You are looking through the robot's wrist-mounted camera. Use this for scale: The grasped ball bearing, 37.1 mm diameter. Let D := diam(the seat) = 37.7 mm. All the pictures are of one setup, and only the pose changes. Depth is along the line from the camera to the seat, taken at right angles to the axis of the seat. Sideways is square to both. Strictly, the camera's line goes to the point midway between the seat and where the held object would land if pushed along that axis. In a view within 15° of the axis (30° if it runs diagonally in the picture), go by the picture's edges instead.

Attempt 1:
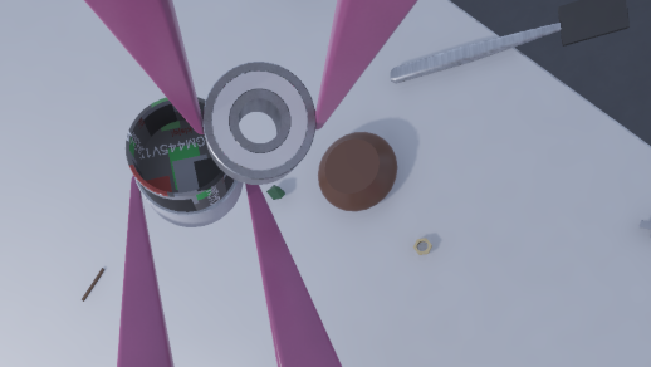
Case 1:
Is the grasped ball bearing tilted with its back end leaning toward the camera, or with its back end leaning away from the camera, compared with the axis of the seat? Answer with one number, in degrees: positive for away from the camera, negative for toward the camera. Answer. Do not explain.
-17

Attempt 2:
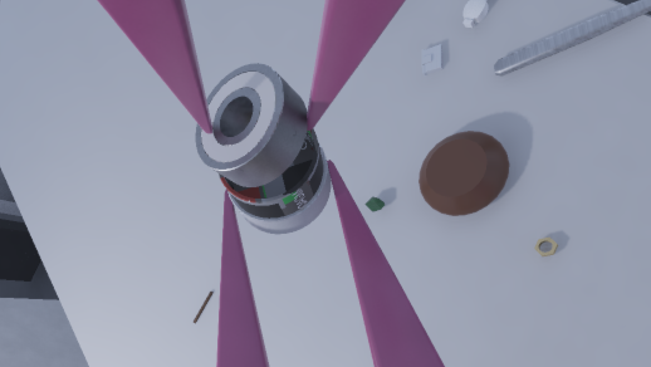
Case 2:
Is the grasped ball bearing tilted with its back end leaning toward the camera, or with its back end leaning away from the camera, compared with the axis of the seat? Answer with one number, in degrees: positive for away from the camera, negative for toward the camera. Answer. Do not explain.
+8
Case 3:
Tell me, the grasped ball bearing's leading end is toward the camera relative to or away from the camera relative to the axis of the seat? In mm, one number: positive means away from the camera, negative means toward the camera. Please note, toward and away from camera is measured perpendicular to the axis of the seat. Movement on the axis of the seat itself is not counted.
-3

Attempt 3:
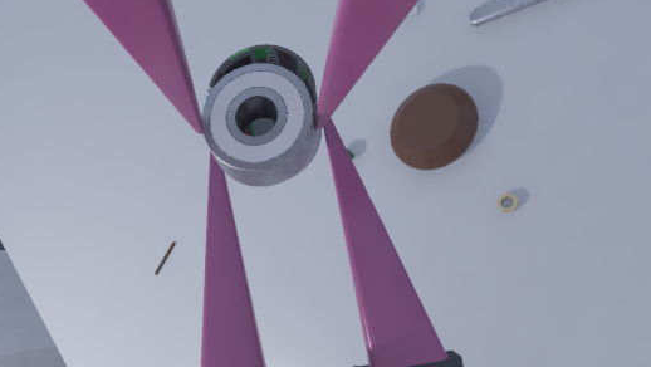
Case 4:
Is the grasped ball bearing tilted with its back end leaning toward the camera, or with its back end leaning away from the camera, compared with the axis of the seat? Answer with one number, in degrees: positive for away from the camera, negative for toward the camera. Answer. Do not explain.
0
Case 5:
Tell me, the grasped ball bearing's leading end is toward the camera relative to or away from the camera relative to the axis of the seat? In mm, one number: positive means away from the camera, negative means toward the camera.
-17

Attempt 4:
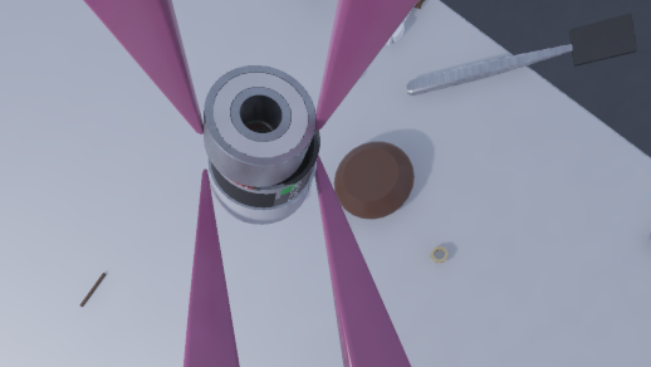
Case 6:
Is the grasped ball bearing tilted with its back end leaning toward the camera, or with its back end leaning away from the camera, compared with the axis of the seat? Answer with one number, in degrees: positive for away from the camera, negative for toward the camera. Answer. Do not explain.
+2
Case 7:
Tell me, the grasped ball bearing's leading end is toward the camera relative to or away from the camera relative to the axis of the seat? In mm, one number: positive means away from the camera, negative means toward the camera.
-2
